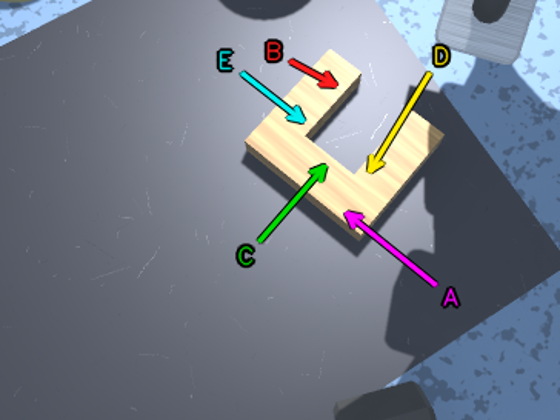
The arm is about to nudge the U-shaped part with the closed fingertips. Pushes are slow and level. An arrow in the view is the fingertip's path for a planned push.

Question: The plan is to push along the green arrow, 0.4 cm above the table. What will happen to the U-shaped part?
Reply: It slides along with almost no turn.
